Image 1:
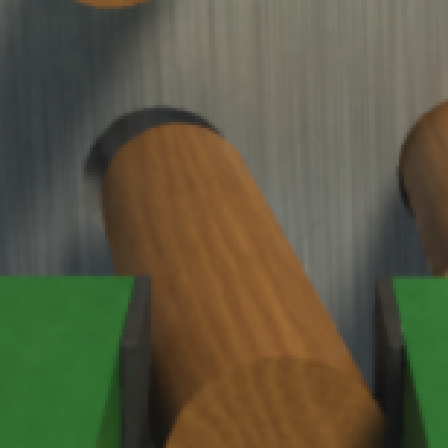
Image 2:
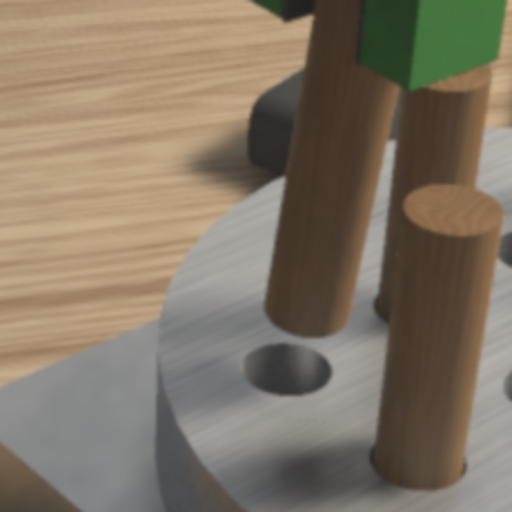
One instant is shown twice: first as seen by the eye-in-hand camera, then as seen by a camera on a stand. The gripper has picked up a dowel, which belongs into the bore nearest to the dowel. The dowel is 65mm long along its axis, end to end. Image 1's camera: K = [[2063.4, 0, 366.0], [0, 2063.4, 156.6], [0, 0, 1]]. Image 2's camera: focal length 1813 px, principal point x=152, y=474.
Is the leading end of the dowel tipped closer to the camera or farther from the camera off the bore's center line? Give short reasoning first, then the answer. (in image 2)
Leading end at x=306, y=310
30 mm back along its center line: x=337, y=151
If it were straight, that would be at x=321, y=137
The difference has a component of 10.7 px closer to the camera
At about 3.33 px/mm, that's 10.7 / 3.33 = 3.2 mm
Its back end leans asin(3.2 / 30) = 6° that way, so its leading end points farther from the camera
Answer: Farther
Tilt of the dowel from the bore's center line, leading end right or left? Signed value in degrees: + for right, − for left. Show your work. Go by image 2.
Leading end at x=306, y=310
30 mm back along its center line: x=337, y=151
If it were straight, that would be at x=321, y=137
The difference has a component of 16.6 px right
At about 6.93 px/mm, that's 16.6 / 6.93 = 2.4 mm
Its back end leans asin(2.4 / 30) = 5° that way, so its leading end points left
Answer: -5
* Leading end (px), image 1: x=177, y=198
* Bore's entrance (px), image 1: x=161, y=183
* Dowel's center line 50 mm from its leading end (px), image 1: x=248, y=385
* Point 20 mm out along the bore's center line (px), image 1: x=150, y=236
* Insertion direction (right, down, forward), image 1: [-0.05, -0.21, 0.98]
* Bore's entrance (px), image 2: x=286, y=369
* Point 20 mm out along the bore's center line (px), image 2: x=295, y=263
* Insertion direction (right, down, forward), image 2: [-0.02, 0.78, 0.63]
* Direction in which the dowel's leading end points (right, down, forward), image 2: [-0.09, 0.70, 0.71]
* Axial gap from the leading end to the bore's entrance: 12.0 mm
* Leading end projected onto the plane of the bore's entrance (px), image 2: x=301, y=372
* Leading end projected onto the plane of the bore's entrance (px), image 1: x=182, y=169
